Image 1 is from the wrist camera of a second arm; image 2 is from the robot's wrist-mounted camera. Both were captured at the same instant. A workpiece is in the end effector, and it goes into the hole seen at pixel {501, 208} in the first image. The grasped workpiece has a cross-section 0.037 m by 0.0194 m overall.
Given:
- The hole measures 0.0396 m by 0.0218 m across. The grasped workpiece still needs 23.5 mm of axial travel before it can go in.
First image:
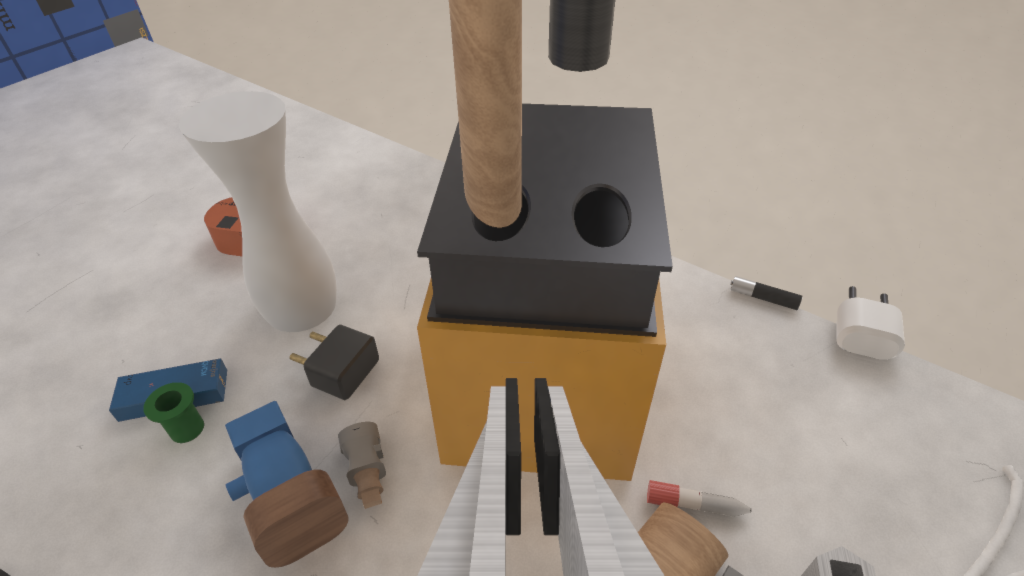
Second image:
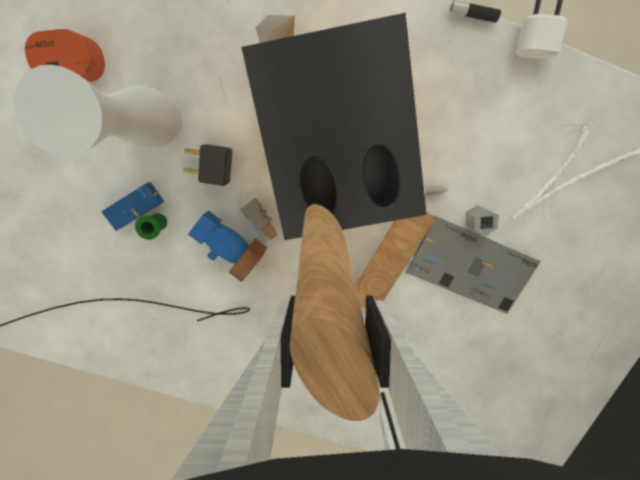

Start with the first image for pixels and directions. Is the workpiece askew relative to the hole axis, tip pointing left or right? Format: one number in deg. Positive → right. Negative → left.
0

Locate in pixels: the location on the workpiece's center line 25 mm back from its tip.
(490, 131)

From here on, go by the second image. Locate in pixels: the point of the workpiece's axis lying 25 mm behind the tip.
(326, 247)

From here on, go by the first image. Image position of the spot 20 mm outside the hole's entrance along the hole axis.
(500, 166)

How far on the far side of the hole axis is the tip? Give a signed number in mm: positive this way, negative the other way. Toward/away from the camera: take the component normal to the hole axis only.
-22

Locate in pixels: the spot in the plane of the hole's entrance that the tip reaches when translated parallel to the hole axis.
(494, 244)

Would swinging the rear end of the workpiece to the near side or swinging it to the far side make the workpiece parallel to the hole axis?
Far side

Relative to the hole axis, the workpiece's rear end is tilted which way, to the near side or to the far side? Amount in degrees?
2 deg to the near side

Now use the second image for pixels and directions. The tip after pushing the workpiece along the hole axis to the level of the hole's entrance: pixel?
(324, 222)

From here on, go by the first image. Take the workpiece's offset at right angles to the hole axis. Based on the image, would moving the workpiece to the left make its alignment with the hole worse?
Yes

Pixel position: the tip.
(492, 193)

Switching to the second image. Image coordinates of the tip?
(325, 232)

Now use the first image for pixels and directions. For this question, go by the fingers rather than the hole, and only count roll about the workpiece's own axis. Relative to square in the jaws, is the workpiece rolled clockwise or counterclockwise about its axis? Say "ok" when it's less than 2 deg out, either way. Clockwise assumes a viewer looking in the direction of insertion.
Counterclockwise

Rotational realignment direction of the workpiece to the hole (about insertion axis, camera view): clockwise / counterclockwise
clockwise

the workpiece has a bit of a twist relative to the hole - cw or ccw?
ccw

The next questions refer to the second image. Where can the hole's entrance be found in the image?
(318, 189)

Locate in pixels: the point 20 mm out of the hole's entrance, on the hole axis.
(318, 194)
